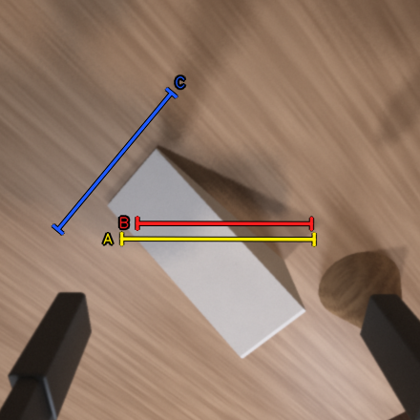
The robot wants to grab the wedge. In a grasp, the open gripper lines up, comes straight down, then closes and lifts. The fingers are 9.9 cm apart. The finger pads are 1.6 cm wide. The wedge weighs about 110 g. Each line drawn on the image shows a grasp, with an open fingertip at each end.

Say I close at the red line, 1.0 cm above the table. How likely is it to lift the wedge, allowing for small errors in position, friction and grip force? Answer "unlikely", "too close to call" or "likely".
unlikely
